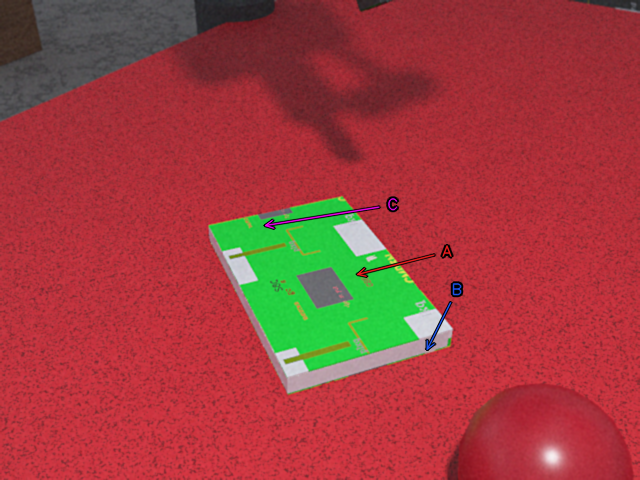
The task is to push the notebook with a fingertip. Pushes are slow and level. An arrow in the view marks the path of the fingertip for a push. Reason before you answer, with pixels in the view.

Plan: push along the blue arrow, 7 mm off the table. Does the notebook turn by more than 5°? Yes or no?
Center of mass: [319, 280]
Path: [450, 302] to [427, 349]
Looking along the push, its line passes 74 mm left of the center of mass.
Pushing on the left turns it clockwise.
Answer: Yes
